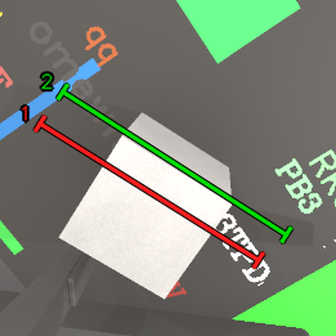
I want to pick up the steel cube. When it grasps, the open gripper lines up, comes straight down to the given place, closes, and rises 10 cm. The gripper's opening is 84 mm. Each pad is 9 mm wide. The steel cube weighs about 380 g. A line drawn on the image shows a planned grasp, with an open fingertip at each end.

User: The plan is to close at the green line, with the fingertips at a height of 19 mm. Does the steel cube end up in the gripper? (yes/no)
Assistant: yes
